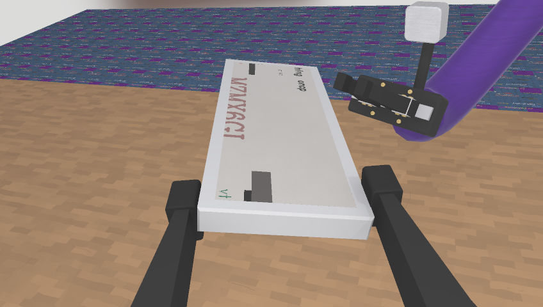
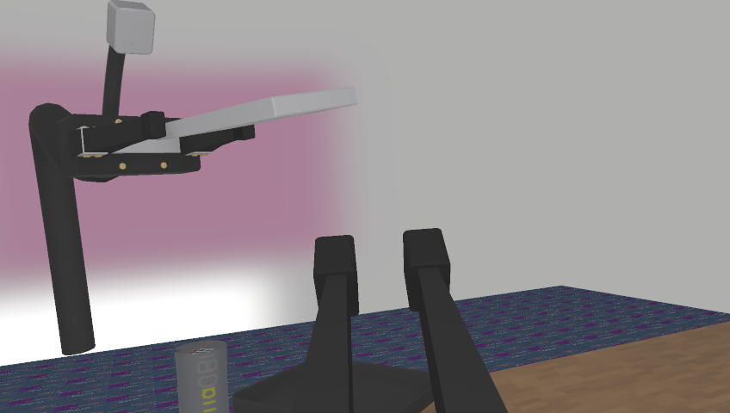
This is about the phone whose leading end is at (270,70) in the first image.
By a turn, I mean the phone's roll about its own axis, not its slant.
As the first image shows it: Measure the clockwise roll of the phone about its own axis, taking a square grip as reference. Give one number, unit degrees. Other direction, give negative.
10

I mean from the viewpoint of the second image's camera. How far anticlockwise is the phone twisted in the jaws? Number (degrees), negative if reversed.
10
